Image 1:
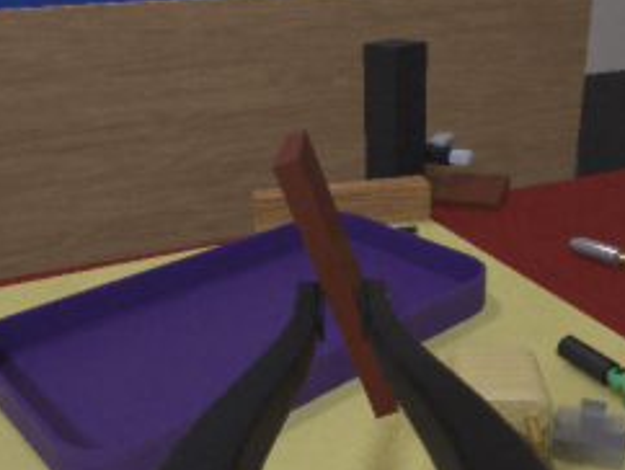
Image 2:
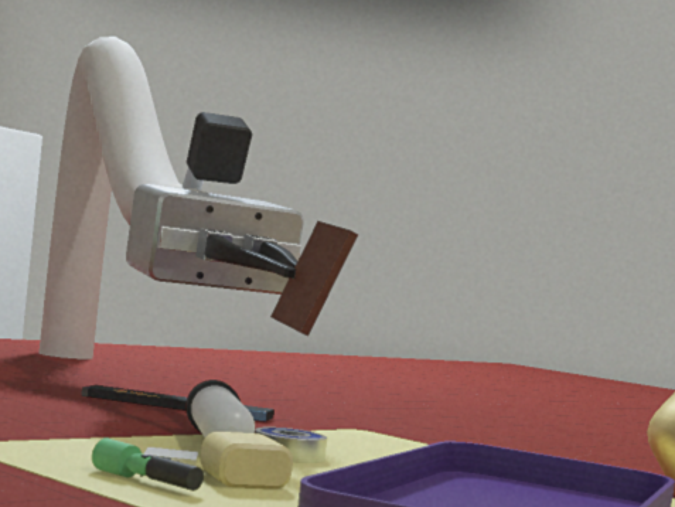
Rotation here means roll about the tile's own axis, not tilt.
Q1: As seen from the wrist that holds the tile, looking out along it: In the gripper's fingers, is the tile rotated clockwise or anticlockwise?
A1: anticlockwise
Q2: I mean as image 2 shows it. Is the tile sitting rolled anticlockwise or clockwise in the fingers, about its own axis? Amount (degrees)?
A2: 18.8° clockwise
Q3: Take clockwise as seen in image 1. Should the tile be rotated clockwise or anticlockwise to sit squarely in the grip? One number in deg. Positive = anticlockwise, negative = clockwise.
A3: -18.8
